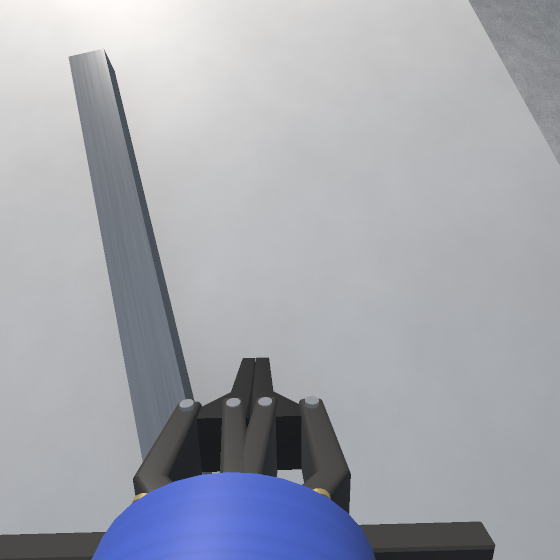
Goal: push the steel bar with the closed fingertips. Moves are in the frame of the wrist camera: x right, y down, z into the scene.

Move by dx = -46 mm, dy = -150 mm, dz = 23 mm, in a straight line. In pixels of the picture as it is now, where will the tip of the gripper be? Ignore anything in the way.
(166, 64)

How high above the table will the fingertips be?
38 mm

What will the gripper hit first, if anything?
Nothing

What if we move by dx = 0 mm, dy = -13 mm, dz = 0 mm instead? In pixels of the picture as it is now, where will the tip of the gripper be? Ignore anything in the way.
(256, 350)
